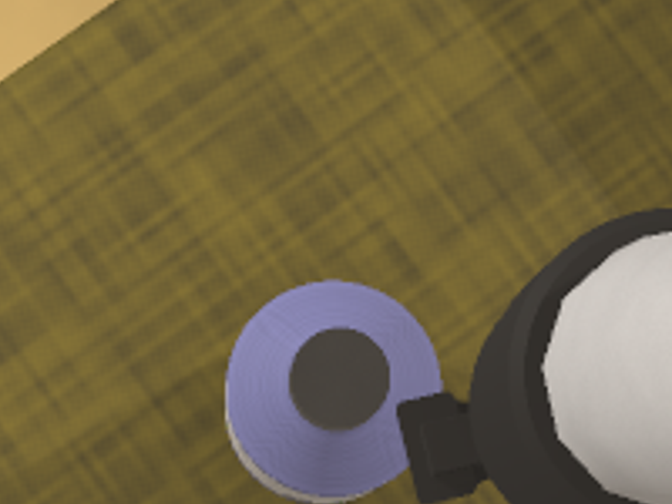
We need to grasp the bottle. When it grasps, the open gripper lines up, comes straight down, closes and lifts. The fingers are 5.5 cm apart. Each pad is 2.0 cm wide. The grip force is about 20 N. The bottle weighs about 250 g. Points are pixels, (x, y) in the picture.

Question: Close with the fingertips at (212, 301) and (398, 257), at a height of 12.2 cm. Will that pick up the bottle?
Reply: No.
